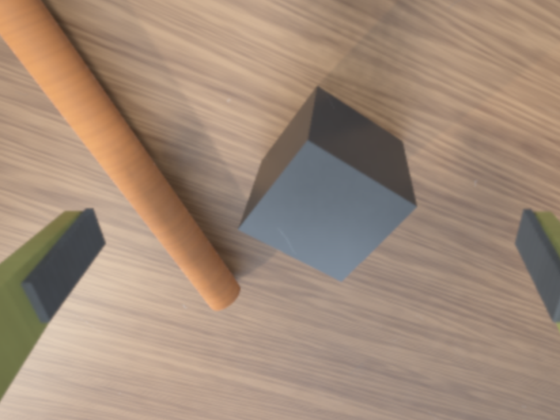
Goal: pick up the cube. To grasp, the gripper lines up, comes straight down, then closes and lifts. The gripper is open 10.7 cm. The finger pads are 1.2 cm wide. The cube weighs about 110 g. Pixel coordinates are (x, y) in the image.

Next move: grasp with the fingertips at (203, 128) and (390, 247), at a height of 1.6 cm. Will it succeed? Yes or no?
Yes
